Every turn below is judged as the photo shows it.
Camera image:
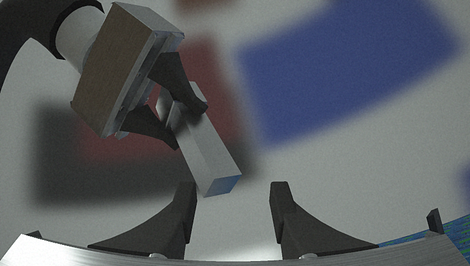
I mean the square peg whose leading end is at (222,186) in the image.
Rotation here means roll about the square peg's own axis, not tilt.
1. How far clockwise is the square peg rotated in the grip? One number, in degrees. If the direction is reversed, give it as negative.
-14.4
